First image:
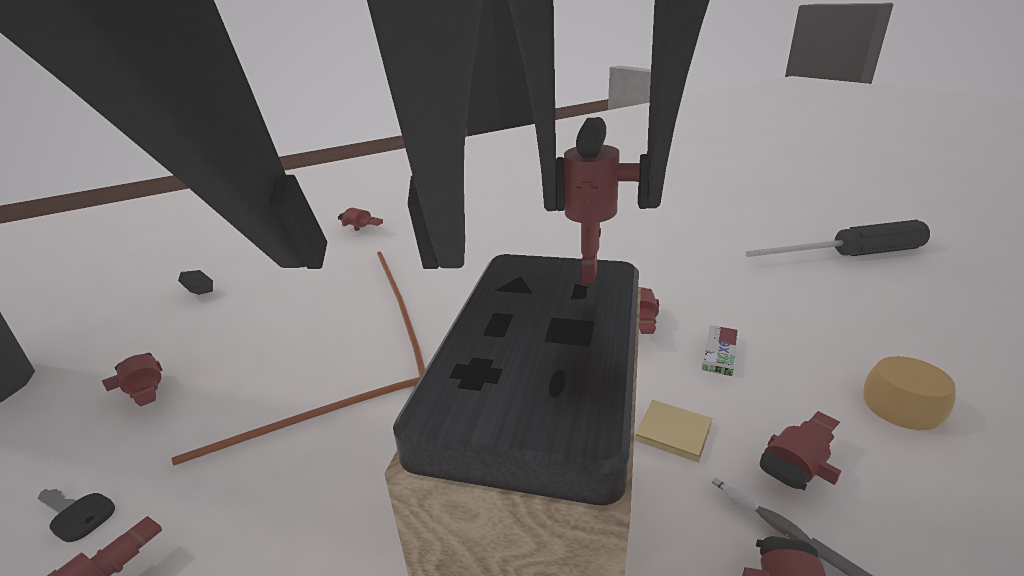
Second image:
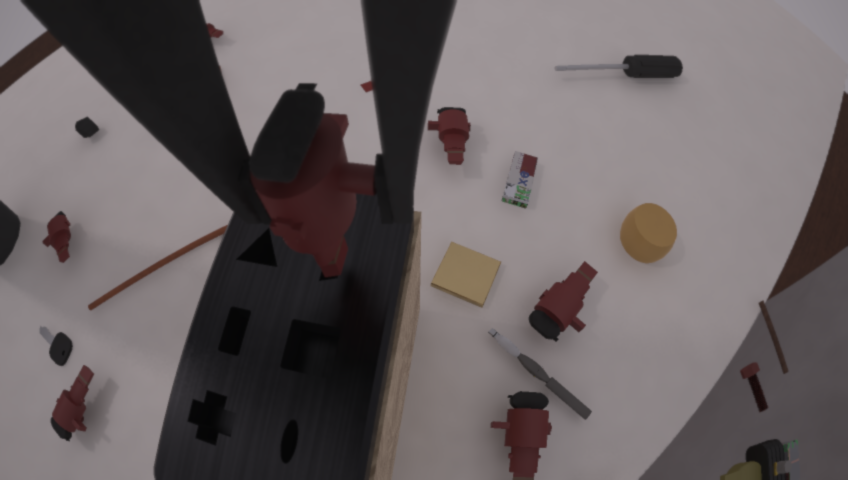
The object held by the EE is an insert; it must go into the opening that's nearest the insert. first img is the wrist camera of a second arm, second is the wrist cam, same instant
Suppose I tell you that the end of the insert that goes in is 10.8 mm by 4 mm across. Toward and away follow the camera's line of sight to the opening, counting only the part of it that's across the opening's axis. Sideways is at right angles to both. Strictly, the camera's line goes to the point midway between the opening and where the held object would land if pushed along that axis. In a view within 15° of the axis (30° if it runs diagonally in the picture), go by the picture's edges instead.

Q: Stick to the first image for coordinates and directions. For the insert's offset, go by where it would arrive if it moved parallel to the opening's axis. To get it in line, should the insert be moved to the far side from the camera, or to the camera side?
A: To the far side from the camera, 3 mm.
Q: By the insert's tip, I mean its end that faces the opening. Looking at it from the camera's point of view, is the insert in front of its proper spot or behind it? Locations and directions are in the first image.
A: front
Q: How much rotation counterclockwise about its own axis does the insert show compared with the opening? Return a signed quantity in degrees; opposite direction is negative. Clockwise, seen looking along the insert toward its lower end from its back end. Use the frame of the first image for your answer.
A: -1
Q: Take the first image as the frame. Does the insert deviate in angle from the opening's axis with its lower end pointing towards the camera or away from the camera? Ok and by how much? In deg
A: towards, 1 deg
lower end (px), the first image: (589, 277)
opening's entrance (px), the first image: (579, 291)
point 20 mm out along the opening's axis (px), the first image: (580, 241)
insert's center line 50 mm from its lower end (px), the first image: (591, 131)
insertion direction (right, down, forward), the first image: [0.05, 0.87, 0.49]
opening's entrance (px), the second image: (332, 262)
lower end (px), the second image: (337, 261)
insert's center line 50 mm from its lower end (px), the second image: (286, 125)
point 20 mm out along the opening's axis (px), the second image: (317, 227)
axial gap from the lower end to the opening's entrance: 8 mm
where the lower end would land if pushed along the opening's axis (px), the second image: (342, 273)
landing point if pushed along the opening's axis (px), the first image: (589, 296)
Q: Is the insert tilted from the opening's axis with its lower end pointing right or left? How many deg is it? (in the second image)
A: 0 deg
